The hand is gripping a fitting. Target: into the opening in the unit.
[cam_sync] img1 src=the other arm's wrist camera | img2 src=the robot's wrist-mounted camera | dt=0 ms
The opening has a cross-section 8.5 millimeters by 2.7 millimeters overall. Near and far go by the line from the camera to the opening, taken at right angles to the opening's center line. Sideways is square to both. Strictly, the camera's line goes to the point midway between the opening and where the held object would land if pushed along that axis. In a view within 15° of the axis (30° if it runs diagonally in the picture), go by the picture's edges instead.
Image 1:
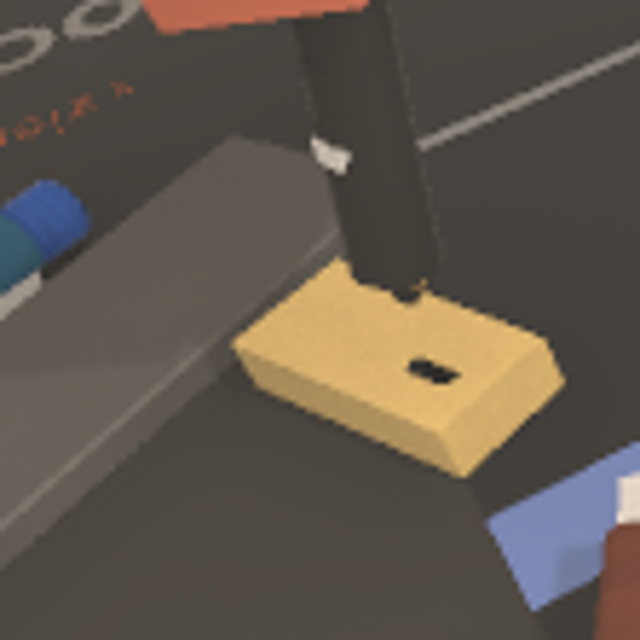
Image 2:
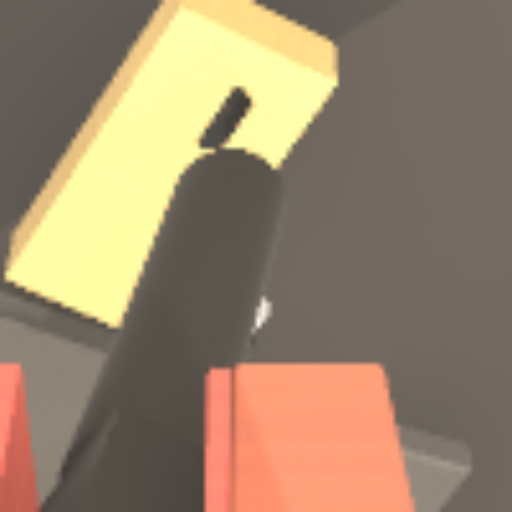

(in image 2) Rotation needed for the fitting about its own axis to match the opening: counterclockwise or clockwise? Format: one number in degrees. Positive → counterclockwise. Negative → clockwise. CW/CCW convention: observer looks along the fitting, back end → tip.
1
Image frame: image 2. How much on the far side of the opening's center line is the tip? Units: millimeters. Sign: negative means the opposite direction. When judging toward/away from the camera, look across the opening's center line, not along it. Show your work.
Image 2: tip at (237, 176), opening at (226, 120)
Image 1: tip at (404, 301), opening at (431, 371)
Let g be the gap along the axis, d the offset away from image 2's camera, and s the offset to the right in image 2
s ≈ 1.1 mm
In image 2 it looks 5.2 mm out along the axis: 0.56 g + 0.83 d = 5.2
In image 1 it looks 8.7 mm out along the axis: 0.81 g + 0.34 d - 0.48 s = 8.7
Solving: g = 12.2 mm, d = -2.0 mm
=> -2.0
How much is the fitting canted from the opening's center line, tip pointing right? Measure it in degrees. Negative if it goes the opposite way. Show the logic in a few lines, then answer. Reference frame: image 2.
Tip at (237, 176)
30 mm back along its center line: (180, 349)
If it were straight, that would be at (235, 402)
The difference has a component of 55.2 px left
At about 13.11 px/mm, that's 55.2 / 13.11 = 4.2 mm
Its back end leans asin(4.2 / 30) = 8° that way, so its tip points right
=> 8
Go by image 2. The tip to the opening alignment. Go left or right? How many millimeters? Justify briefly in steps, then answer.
Tip at (237, 176), opening at (226, 120)
Gap along the axis ≈ 12.3 mm
Pushed straight in, it lands at (237, 103)
Its miss has a component of 10.8 px right
Scale that way ≈ 10.04 px/mm
Offset = 10.8 / 10.04 = 1.1 mm
=> Left, 1.1 mm
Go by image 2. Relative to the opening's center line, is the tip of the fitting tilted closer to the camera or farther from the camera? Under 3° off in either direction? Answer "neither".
Farther
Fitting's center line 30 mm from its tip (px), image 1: (352, 72)
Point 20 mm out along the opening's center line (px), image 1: (364, 247)
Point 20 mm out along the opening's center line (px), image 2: (224, 245)
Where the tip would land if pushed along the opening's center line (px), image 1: (444, 376)
